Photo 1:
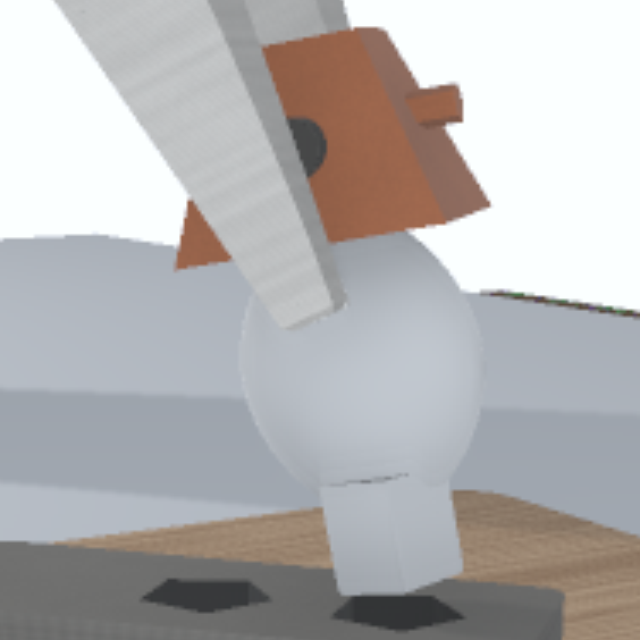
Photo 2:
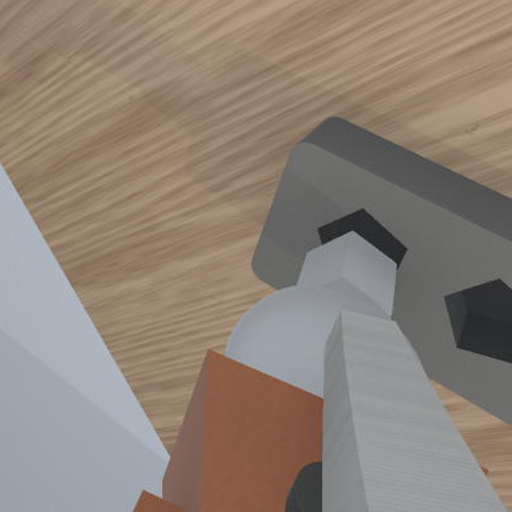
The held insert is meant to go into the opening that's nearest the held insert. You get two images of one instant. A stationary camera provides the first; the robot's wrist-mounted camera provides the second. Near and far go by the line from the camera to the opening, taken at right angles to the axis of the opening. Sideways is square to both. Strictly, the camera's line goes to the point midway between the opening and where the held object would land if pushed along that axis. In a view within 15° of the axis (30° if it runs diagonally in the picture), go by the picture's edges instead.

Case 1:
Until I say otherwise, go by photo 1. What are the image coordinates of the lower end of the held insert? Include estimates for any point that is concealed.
[400, 580]
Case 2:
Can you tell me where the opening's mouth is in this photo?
[397, 611]
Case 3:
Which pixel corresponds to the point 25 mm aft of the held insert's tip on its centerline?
[371, 418]
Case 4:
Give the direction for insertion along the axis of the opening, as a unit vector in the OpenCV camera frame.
[-0.02, 0.97, 0.26]
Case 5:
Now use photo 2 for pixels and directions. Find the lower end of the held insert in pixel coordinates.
[351, 267]
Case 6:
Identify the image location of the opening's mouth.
[360, 251]
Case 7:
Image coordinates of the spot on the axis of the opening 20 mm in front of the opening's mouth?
[329, 300]
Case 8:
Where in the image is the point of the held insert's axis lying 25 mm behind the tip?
[334, 348]
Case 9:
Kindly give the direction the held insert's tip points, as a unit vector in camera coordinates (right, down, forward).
[0.27, -0.41, 0.87]
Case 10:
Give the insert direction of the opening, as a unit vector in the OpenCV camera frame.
[0.46, -0.33, 0.83]
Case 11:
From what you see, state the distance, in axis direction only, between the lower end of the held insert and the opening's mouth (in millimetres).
4.4 mm
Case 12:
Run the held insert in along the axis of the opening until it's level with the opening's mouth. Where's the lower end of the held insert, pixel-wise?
[357, 257]
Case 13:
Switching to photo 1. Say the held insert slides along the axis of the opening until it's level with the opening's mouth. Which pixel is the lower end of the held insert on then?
[400, 608]
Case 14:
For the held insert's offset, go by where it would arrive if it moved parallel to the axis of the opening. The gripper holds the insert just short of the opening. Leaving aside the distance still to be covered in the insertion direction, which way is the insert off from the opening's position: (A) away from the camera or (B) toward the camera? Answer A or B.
A
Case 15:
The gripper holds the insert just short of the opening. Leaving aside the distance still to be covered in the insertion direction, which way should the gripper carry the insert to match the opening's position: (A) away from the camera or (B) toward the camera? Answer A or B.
B
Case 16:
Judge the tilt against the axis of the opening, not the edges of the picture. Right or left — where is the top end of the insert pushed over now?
It is pushed over to the left.
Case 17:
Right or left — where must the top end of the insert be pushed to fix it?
It must be pushed to the right.
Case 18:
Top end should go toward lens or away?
toward
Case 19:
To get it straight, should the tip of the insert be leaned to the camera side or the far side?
Lean it 3° to the far side.
